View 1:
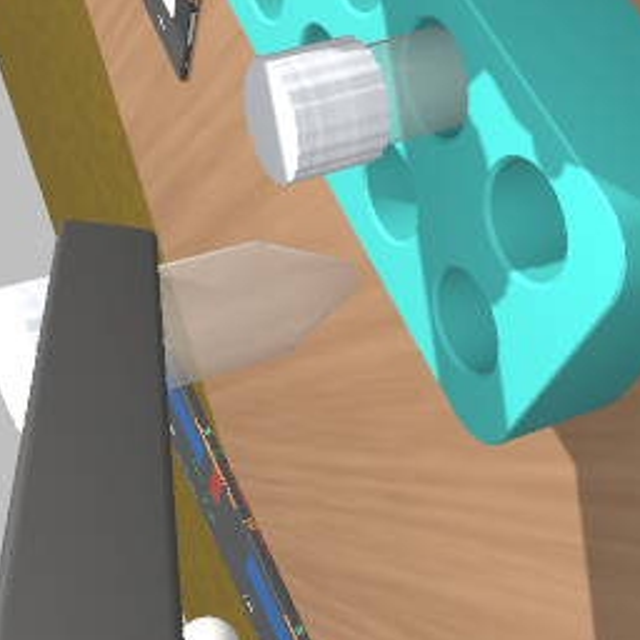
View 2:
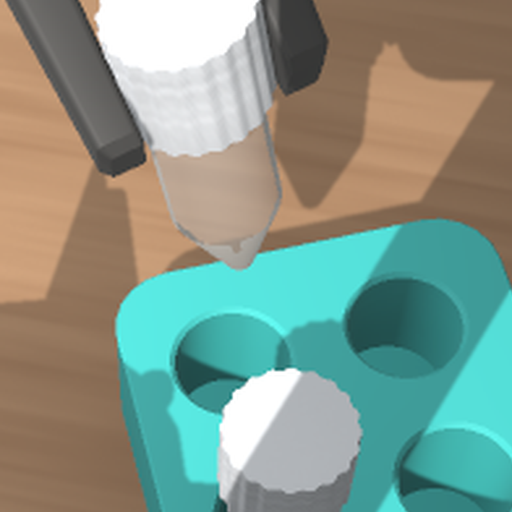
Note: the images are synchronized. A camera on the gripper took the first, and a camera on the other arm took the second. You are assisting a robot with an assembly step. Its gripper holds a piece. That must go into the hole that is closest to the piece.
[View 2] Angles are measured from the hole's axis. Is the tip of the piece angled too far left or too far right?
Too far right

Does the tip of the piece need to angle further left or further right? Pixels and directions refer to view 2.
Further left
